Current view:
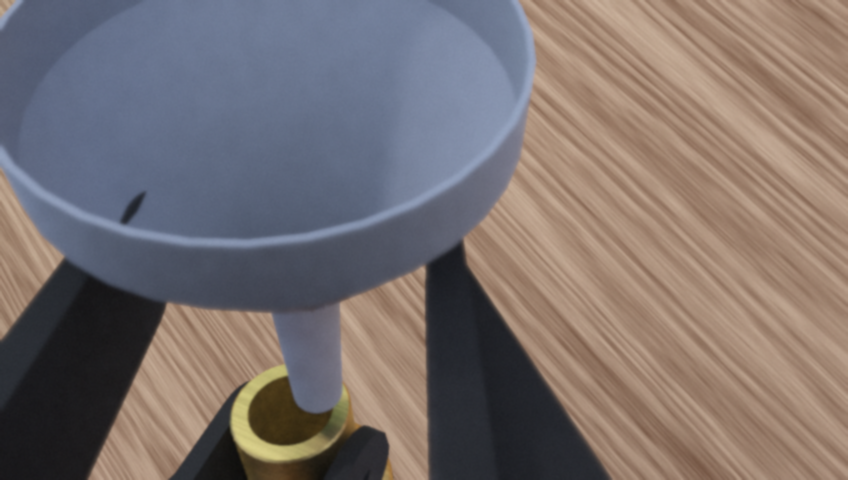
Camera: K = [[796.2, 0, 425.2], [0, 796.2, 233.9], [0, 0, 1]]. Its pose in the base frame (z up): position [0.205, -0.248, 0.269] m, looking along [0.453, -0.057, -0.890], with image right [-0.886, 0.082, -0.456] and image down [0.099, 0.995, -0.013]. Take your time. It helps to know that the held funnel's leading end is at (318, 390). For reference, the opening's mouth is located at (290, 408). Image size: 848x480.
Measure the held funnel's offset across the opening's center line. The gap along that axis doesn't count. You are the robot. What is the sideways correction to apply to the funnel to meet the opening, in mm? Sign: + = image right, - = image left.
-5.9 mm
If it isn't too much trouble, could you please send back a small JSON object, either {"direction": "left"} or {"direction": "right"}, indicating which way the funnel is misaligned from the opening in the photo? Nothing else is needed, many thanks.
{"direction": "right"}
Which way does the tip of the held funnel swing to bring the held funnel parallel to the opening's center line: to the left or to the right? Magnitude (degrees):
Right, 2 degrees
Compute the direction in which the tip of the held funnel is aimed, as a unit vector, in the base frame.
[0.44, 0.60, -0.67]
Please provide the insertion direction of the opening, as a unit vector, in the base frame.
[0.34, 0.70, -0.62]
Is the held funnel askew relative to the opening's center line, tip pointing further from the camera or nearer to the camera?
Further
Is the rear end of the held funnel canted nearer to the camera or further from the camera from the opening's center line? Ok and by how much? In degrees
Nearer, 9 degrees
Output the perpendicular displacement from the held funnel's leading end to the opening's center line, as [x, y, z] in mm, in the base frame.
[5.7, -0.5, 2.5]
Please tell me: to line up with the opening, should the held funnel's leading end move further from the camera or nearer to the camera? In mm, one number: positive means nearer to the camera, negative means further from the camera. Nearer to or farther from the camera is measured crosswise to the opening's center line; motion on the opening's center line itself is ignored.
-2.1
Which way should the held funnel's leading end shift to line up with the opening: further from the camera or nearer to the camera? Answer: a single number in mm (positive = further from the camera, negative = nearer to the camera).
2.1
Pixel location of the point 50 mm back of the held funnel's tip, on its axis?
(292, 219)
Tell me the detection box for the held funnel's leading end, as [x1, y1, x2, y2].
[293, 369, 342, 412]
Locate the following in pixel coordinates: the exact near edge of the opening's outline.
(298, 444)
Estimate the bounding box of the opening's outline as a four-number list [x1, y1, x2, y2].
[247, 374, 333, 446]
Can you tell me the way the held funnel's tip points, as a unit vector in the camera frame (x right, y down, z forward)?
[-0.03, 0.65, 0.76]
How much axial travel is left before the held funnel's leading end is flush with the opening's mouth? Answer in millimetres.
6.0 mm
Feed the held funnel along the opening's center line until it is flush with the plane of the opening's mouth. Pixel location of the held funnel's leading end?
(322, 409)
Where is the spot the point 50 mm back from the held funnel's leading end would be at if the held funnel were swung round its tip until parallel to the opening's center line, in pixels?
(274, 187)
